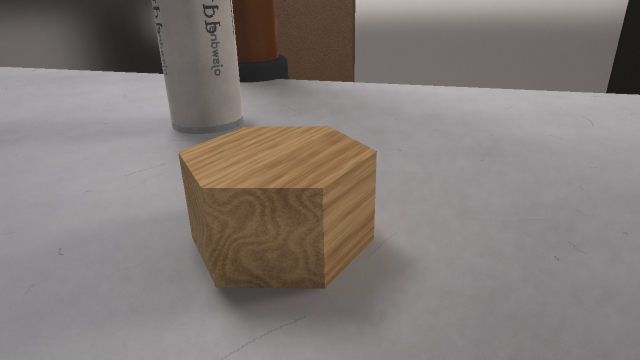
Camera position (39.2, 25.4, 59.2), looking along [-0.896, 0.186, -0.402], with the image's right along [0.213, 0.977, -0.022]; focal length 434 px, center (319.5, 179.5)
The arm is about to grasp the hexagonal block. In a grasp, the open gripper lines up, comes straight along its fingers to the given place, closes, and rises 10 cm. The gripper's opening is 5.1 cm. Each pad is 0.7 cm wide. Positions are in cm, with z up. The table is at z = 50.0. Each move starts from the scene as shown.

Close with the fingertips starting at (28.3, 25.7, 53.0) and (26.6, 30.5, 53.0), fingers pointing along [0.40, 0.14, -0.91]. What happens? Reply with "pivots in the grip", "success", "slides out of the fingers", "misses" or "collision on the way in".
slides out of the fingers

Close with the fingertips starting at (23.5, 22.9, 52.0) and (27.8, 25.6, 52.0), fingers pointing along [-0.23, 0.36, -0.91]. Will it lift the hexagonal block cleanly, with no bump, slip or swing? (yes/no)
no
